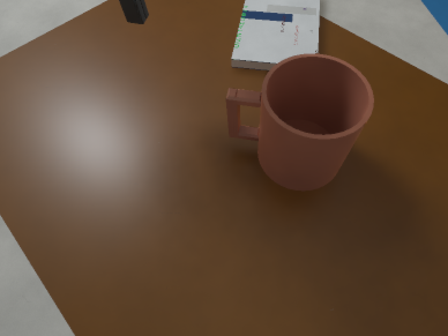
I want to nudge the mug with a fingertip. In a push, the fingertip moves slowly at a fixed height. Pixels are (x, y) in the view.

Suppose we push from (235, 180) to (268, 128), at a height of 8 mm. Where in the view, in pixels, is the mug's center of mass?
(298, 130)

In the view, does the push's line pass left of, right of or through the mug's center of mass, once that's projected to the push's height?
Left of it

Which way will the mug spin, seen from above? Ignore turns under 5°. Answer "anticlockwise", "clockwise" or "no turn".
clockwise
